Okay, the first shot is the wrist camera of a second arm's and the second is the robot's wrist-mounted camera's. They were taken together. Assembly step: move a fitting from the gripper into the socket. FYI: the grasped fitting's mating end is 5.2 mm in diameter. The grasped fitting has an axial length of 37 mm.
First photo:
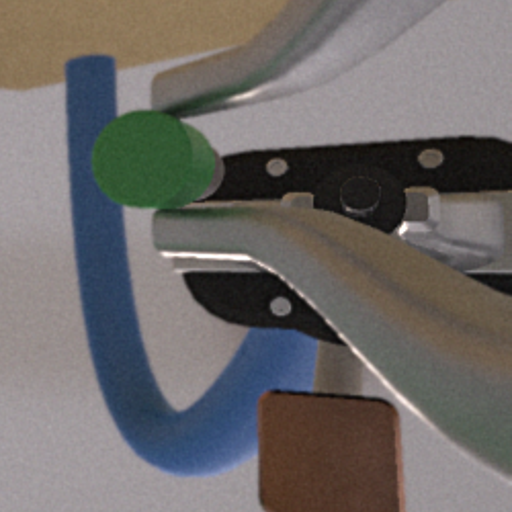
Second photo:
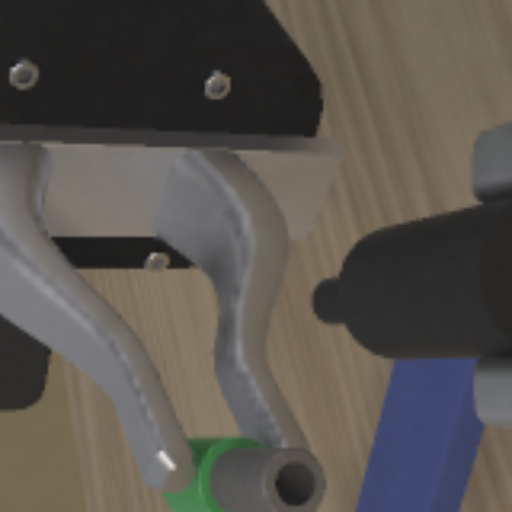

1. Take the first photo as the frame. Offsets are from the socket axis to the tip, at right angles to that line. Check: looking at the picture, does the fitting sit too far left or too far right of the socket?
Too far right
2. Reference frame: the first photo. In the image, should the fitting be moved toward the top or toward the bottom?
Top
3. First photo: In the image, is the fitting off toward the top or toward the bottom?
Bottom
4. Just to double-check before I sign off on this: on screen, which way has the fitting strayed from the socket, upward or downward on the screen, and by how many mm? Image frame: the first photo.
Downward, 3.3 mm
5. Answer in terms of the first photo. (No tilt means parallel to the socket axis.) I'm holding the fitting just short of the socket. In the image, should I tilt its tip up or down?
Down
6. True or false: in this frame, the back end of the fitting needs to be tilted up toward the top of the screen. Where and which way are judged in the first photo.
True
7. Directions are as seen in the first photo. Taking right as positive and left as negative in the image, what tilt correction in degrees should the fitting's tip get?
-3°
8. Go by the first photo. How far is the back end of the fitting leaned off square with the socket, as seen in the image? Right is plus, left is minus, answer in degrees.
-3°
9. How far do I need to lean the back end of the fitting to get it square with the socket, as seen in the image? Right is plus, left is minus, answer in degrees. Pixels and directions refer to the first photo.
3°
